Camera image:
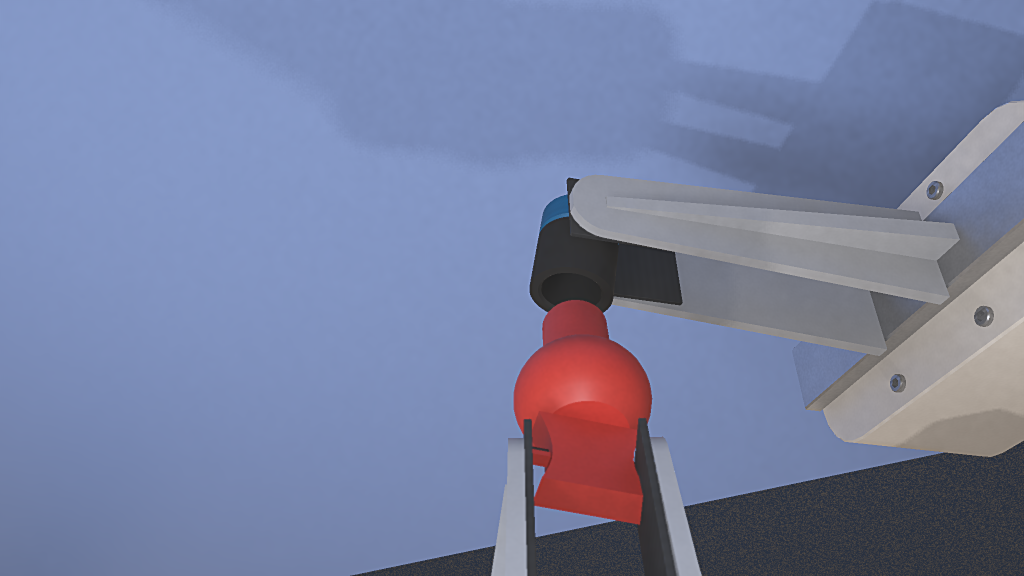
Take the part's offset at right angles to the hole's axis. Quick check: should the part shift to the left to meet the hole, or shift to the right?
It should shift to the left.
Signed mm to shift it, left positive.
1.7 mm
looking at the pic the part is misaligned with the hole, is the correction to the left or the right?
to the left
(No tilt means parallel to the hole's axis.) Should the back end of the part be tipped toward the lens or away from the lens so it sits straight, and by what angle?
Away from the lens, 19.6°
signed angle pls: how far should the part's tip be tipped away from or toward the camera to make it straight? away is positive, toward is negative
-19.6°
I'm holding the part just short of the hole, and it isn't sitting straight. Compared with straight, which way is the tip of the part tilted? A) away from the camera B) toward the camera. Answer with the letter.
A
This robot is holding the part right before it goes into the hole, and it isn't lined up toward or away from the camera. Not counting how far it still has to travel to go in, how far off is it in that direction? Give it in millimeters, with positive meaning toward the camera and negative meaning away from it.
+15.0 mm
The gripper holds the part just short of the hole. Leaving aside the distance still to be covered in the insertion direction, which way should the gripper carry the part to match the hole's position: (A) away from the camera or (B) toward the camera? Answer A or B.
A
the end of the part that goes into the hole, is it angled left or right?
left
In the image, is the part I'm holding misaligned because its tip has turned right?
No
